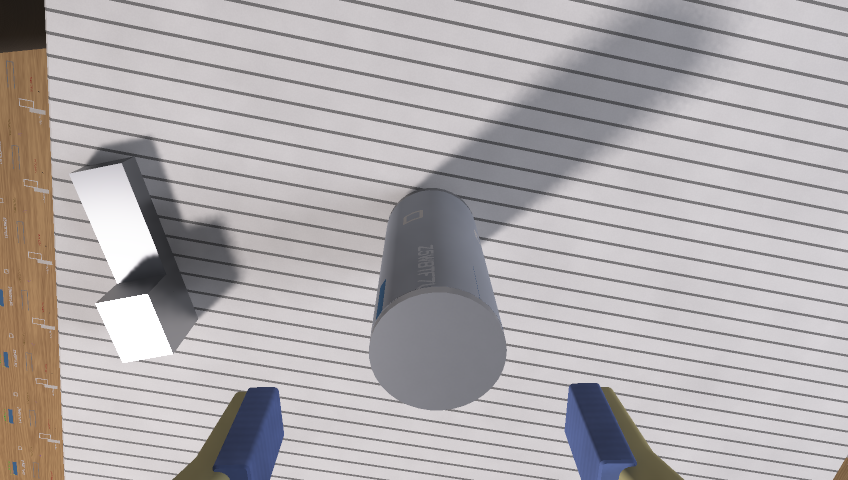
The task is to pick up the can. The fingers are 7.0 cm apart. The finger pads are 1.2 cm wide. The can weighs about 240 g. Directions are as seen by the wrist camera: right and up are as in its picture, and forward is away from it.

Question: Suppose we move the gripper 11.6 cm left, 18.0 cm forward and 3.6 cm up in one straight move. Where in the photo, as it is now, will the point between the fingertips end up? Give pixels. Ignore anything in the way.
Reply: (216, 250)

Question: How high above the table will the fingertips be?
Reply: 2.6 cm

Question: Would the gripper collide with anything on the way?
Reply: Yes.

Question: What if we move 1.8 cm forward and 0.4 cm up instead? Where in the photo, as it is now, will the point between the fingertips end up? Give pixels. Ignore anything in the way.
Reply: (424, 377)

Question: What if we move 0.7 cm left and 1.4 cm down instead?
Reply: (396, 467)

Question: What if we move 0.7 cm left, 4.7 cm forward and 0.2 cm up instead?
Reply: (401, 360)

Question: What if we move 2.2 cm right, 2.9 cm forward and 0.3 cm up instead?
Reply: (496, 371)

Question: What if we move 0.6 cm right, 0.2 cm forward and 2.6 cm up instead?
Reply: (449, 305)

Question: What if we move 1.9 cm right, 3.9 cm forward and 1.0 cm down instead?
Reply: (483, 405)

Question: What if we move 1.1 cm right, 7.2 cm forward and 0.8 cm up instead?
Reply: (454, 329)
